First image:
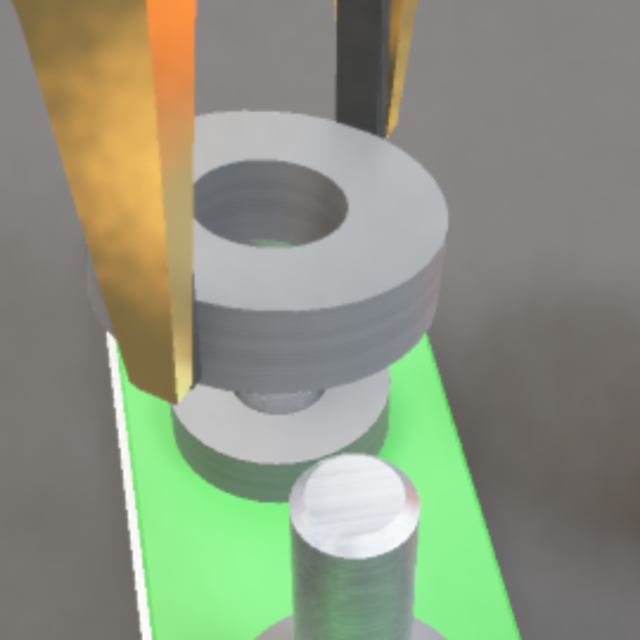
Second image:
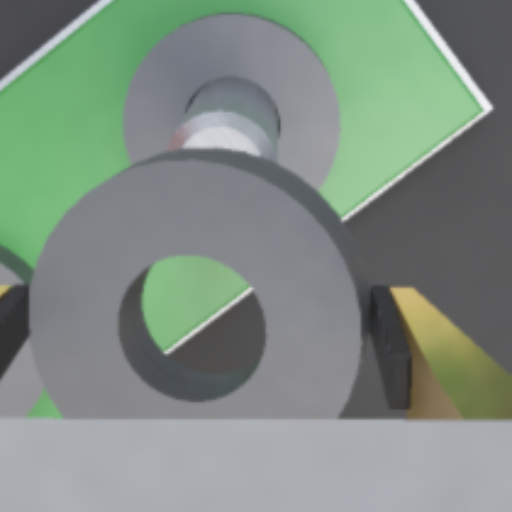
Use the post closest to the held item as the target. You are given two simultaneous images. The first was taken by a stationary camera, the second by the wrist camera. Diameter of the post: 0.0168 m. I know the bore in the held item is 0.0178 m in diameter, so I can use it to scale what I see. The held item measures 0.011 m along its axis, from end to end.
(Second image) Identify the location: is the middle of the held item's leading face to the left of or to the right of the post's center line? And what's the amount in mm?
right, 0.2 mm
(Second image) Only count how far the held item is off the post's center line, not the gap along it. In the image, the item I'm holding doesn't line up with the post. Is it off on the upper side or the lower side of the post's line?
lower
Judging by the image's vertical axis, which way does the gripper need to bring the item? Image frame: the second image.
Up
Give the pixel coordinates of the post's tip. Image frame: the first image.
(354, 494)
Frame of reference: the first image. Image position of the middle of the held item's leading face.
(263, 283)
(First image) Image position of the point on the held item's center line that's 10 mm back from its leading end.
(267, 210)
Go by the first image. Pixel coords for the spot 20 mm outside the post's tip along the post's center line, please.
(356, 389)
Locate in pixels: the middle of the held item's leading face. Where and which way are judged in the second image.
(211, 305)
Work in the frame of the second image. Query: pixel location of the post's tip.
(219, 170)
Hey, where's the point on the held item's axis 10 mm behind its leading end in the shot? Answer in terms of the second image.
(193, 327)
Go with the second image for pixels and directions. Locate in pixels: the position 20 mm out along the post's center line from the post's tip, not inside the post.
(213, 194)
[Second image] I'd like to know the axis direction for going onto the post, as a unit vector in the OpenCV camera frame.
[-0.01, -0.24, 0.97]
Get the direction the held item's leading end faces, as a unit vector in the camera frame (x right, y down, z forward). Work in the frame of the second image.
[0.16, -0.24, 0.96]
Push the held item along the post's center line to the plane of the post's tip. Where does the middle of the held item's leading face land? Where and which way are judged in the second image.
(222, 251)
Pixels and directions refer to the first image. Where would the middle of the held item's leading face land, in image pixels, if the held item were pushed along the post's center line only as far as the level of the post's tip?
(271, 462)
